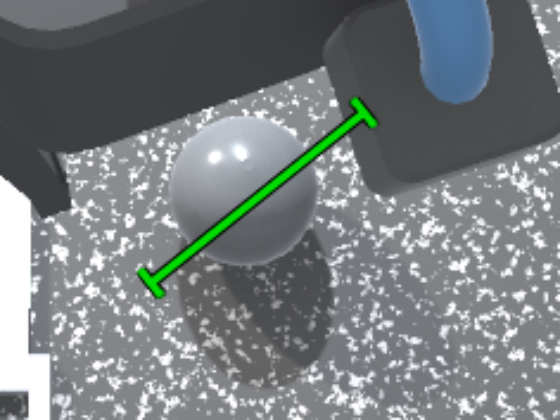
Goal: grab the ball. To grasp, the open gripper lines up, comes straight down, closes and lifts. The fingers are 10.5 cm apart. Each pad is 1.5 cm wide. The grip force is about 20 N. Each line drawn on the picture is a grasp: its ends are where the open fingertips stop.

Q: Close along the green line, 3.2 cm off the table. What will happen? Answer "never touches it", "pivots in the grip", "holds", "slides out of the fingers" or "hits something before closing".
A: holds
